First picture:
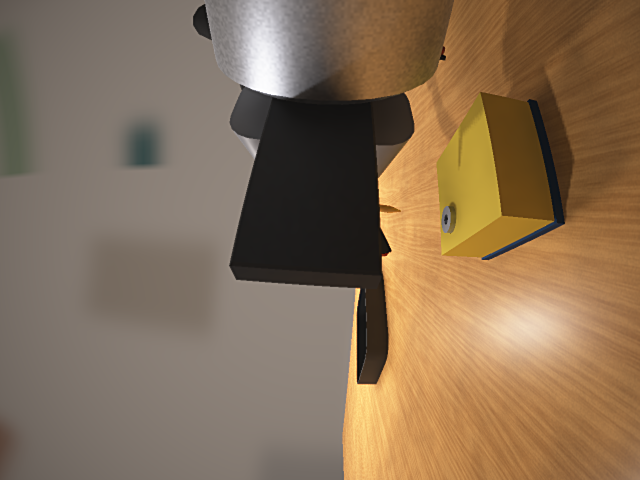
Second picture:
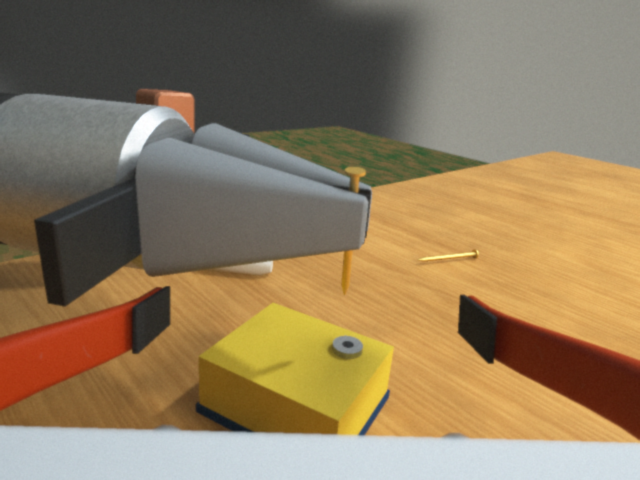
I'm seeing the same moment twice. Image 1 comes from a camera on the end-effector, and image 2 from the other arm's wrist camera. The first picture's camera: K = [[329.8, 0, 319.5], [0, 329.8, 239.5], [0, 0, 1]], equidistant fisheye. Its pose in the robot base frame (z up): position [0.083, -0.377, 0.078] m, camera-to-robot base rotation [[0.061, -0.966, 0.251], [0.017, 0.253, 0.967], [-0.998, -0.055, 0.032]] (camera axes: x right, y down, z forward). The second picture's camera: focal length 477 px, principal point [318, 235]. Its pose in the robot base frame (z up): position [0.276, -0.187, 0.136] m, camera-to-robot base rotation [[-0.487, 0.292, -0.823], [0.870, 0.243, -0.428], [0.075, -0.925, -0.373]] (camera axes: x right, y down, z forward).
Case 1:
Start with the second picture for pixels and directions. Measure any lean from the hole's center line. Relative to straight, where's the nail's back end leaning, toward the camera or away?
It's leaning toward the camera.

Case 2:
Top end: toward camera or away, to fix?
away

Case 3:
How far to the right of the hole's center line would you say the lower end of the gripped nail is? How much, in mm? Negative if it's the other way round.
-3

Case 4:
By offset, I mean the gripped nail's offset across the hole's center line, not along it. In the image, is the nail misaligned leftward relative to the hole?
Yes

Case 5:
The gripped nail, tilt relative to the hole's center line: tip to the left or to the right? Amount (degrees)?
Right, 1°
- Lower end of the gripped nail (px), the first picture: [401, 211]
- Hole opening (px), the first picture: [445, 219]
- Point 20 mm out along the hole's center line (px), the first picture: [402, 216]
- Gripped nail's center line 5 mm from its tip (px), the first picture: [389, 209]
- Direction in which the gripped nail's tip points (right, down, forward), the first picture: [0.99, 0.15, -0.08]
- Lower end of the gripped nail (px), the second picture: [344, 295]
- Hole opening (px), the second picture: [347, 344]
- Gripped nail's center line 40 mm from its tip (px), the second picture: [353, 196]
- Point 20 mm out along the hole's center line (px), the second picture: [353, 299]
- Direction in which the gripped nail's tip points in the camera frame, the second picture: [-0.05, 0.88, 0.46]
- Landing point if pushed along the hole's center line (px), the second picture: [339, 342]
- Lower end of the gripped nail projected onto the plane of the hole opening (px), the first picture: [448, 214]
